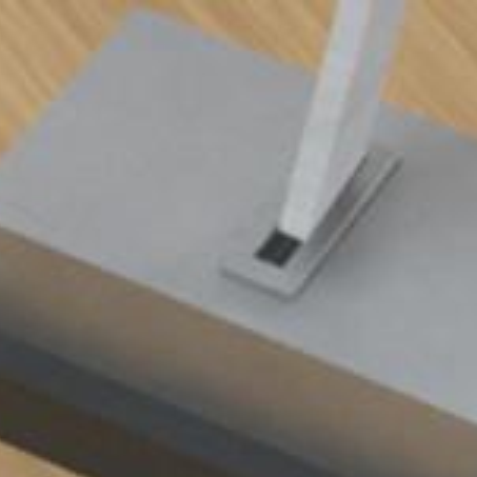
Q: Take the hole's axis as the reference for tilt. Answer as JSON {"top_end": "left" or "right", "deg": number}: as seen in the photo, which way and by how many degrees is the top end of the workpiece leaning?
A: {"top_end": "right", "deg": 15}
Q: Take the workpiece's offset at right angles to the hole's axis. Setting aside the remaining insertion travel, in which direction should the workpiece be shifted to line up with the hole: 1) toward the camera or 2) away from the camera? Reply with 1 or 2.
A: 2
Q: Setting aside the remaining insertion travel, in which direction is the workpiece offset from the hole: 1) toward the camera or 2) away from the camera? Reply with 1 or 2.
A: 1
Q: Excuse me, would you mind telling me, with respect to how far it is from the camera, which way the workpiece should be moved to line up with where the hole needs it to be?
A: Farther from the camera
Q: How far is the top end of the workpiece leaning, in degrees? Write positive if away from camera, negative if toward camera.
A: +11°
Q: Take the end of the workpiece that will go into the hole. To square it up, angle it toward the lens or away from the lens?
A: Away from the lens
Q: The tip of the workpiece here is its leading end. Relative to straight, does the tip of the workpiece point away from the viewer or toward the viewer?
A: toward
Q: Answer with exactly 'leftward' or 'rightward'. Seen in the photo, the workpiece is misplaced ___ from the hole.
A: rightward
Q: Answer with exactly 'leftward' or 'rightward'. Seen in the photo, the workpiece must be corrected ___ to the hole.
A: leftward
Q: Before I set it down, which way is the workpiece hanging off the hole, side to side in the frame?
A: Right
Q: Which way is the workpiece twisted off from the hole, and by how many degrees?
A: Counterclockwise, 9°
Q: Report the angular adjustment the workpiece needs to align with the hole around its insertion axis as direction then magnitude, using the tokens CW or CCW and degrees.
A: CW 9
